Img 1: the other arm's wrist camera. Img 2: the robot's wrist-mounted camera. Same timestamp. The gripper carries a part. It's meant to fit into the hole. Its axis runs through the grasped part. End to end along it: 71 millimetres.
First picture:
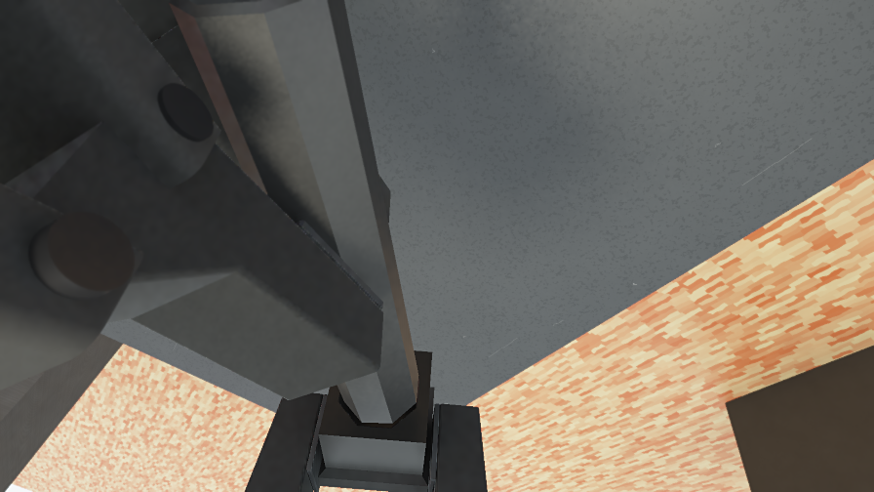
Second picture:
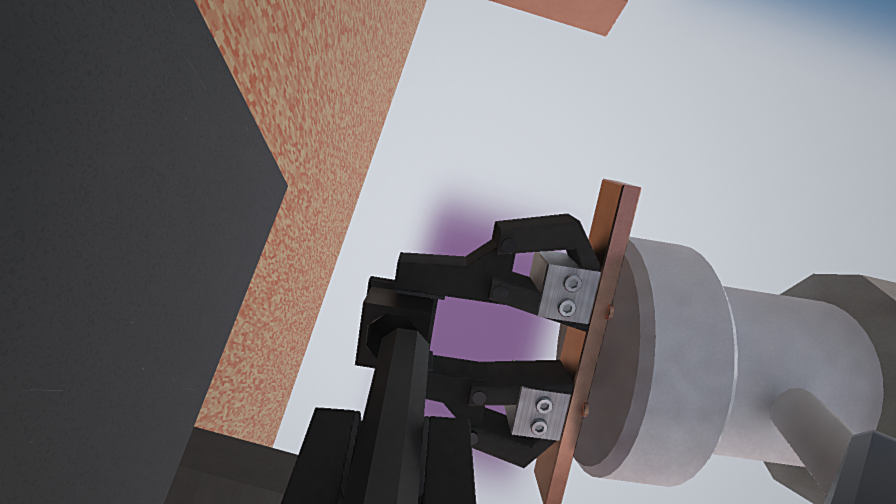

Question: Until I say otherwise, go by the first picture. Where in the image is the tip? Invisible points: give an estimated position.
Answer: (382, 390)
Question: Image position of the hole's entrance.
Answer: (379, 390)
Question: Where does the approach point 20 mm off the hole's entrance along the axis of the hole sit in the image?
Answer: (378, 331)
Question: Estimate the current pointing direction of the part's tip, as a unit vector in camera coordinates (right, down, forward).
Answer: [0.08, 0.70, 0.71]
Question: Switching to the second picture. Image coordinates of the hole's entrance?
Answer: (392, 339)
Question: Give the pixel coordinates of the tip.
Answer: (404, 348)
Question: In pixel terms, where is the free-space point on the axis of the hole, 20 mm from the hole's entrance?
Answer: (383, 370)
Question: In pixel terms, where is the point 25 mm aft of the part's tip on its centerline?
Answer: (395, 405)
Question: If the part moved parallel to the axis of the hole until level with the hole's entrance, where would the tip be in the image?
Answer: (407, 338)
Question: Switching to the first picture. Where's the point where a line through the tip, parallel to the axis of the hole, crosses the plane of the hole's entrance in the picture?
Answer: (383, 409)
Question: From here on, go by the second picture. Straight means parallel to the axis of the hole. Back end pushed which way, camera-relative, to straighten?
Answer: Toward the camera.
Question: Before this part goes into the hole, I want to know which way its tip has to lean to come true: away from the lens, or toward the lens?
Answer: Away from the lens
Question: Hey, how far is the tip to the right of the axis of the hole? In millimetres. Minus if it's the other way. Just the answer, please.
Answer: 4.1
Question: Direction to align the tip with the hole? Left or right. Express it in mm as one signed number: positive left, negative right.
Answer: 4.1
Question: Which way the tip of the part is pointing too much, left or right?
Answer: It points too much to the left.
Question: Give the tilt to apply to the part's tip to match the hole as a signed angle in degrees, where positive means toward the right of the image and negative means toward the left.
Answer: +3°
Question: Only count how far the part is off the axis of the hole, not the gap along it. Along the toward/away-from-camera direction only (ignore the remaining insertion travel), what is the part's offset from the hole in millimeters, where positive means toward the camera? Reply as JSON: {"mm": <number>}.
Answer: {"mm": 1.7}
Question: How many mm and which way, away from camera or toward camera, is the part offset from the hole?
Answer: 1.7 mm toward the camera.
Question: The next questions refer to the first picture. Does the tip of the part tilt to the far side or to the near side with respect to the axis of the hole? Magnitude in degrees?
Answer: far side, 1°
